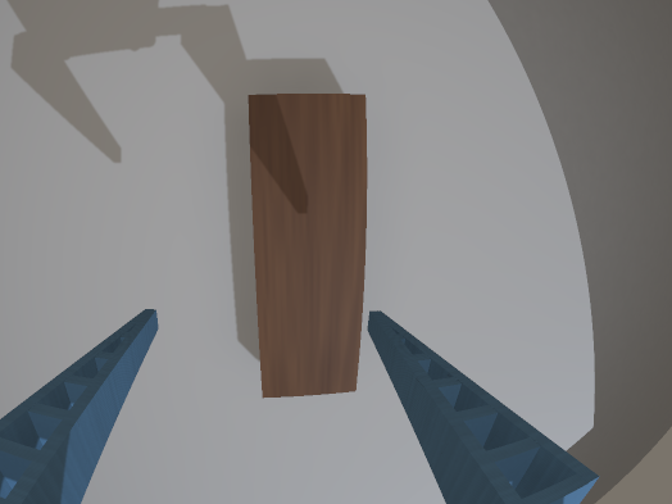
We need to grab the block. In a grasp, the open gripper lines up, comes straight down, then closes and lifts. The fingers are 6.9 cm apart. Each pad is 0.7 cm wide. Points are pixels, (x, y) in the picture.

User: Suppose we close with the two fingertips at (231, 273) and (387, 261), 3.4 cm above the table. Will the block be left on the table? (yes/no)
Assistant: yes
